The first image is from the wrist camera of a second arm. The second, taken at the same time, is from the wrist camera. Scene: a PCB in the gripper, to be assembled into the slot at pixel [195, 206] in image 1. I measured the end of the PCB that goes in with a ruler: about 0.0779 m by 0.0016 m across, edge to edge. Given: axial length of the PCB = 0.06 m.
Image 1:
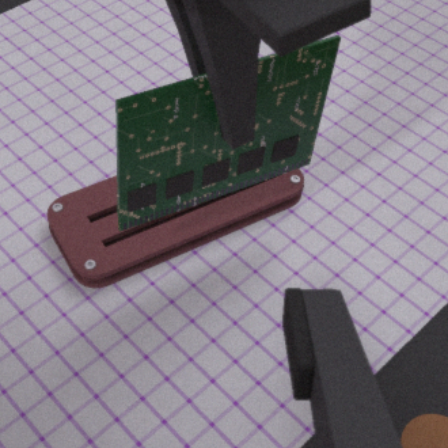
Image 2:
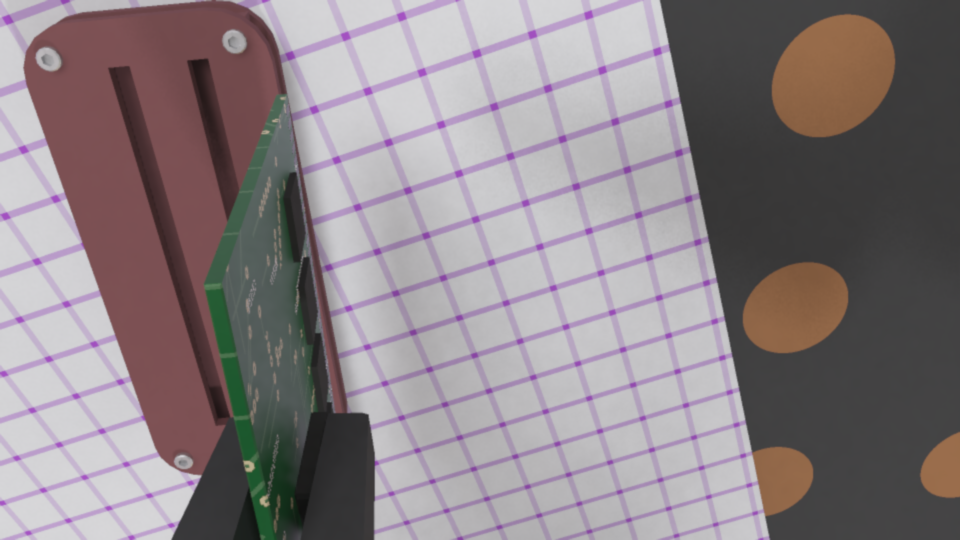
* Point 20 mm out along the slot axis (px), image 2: (227, 315)
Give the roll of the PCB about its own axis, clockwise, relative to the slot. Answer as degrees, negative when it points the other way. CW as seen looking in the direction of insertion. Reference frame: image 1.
2
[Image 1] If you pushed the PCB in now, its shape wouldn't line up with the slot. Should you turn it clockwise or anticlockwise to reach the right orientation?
Turn it anticlockwise.
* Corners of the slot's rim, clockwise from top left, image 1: (101, 240), (277, 168), (282, 174), (105, 247)
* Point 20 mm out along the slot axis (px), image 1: (197, 171)
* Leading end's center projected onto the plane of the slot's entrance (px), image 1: (215, 233)
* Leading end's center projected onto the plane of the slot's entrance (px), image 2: (326, 253)
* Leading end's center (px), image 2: (315, 312)
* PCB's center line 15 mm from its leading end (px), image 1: (221, 167)
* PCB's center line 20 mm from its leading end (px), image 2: (307, 379)
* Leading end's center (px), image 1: (218, 195)
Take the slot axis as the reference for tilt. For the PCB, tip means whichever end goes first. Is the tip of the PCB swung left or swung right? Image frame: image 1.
It's swung left.
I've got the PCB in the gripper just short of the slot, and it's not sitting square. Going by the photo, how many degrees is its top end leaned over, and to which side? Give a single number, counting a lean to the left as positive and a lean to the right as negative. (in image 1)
-2°
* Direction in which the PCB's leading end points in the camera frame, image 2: [-0.11, -0.47, 0.88]
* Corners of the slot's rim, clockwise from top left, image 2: (186, 60), (208, 58), (293, 417), (277, 419)
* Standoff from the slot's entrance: 21.9 mm
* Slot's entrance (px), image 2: (246, 260)
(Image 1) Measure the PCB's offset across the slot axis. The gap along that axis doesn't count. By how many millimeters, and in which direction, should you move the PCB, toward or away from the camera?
13.2 mm away from the camera
